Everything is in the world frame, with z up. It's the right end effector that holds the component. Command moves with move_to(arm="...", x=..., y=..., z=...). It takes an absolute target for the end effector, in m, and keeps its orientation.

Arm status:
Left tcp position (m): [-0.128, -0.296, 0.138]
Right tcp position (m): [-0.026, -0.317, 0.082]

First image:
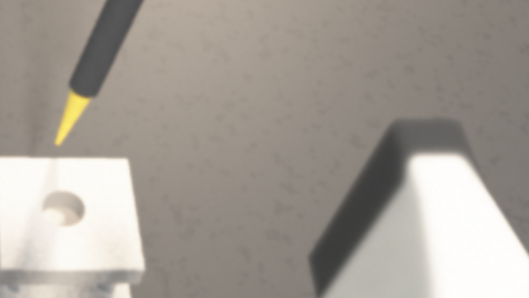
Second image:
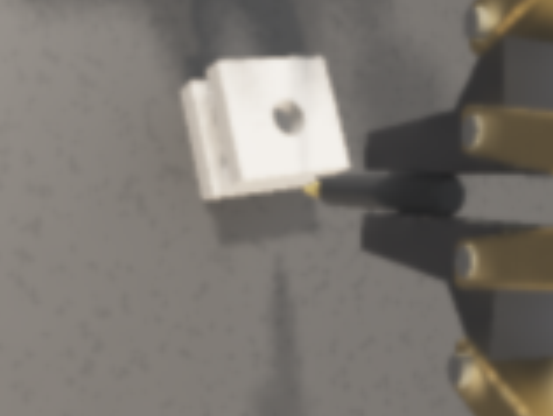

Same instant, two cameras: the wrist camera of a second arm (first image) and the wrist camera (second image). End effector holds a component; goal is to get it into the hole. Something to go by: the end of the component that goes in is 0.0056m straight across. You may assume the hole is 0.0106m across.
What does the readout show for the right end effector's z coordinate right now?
0.082 m

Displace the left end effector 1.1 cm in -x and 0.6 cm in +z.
move_to(arm="left", x=-0.139, y=-0.296, z=0.144)
